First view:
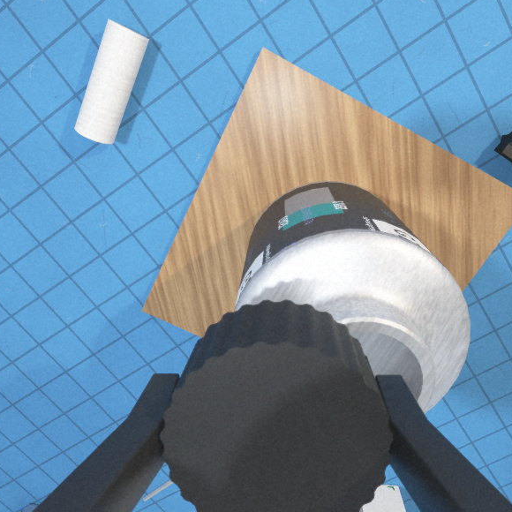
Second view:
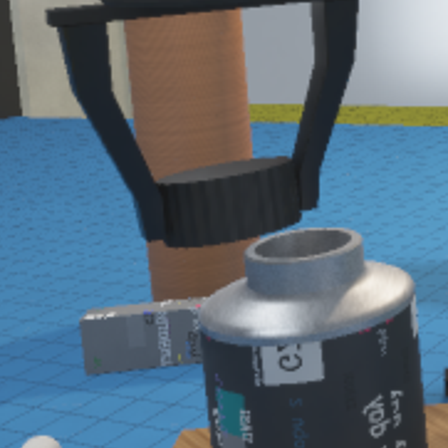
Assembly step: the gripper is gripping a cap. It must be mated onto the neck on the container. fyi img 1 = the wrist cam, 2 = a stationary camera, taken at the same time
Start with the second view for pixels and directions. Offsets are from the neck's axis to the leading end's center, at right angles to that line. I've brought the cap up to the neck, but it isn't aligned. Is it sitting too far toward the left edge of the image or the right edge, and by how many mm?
The left edge, 26.2 mm
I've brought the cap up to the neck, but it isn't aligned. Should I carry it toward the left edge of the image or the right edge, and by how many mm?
The right edge, 26.2 mm
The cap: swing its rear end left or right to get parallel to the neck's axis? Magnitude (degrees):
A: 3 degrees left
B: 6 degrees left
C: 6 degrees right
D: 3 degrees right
D
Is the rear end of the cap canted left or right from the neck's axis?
left
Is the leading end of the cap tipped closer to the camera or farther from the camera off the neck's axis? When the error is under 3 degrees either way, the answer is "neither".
closer
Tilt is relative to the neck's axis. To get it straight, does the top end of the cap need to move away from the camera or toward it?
Toward
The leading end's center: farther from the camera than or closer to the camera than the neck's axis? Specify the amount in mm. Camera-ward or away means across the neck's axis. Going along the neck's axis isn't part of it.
0.6 mm closer
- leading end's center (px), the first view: (278, 386)
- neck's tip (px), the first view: (359, 385)
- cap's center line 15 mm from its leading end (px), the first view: (276, 420)
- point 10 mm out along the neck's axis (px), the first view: (366, 408)
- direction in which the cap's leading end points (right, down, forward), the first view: [0.03, -0.24, 0.97]
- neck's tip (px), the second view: (303, 243)
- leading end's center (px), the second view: (234, 230)
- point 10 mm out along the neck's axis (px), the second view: (301, 219)
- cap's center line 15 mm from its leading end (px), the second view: (228, 193)
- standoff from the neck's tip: 9.4 mm
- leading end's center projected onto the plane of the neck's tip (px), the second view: (236, 253)
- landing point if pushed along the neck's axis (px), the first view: (278, 366)
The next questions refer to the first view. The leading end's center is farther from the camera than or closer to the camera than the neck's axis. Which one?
closer
